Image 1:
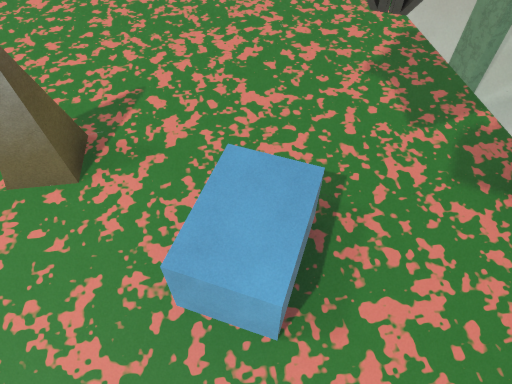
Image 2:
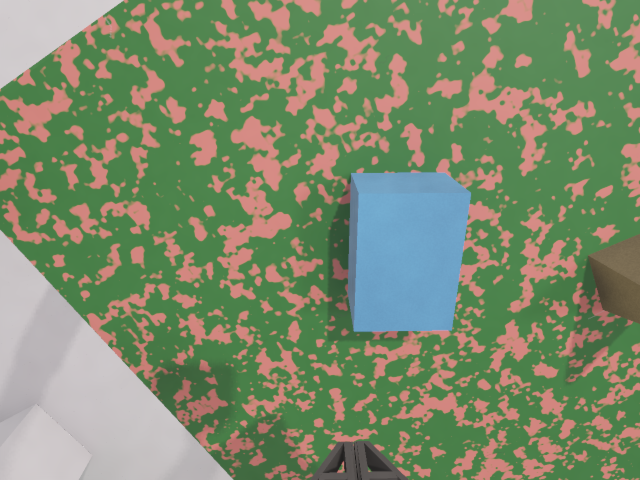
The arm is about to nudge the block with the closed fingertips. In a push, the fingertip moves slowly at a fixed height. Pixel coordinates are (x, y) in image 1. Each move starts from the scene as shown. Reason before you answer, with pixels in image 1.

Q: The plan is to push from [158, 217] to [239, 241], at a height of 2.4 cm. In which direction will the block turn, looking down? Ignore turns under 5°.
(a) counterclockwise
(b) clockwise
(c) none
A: Center of mass: [251, 236]
Looking along the push, its line passes 0.7 cm right of the center of mass.
Pushing on the right turns it counterclockwise.
Answer: a

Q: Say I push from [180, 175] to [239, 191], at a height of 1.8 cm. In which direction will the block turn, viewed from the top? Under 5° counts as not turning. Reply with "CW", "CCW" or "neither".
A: Center of mass: [251, 236]
Looking along the push, its line passes 2.4 cm left of the center of mass.
Pushing on the left turns it clockwise.
Answer: CW
